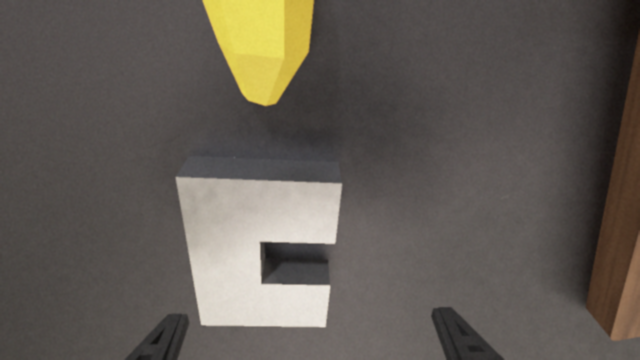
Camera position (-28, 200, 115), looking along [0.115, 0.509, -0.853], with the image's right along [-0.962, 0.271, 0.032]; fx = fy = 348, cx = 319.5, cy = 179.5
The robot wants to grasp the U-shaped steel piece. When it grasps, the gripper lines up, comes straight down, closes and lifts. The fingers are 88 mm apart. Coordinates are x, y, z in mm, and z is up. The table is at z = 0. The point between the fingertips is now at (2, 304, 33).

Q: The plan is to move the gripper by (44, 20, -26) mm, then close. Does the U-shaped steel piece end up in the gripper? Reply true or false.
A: false

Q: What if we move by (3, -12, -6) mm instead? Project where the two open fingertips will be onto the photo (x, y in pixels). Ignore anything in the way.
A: (170, 283) and (414, 278)

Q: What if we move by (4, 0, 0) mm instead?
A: (178, 319) and (420, 313)
